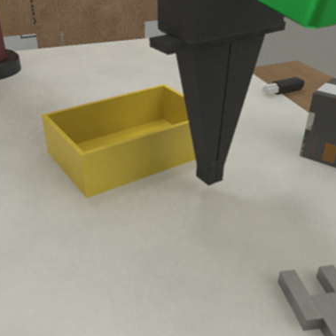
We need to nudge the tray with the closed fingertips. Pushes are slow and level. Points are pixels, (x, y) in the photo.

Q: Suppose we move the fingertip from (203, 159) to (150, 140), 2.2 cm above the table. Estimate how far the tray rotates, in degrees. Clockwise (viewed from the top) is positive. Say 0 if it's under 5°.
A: 0
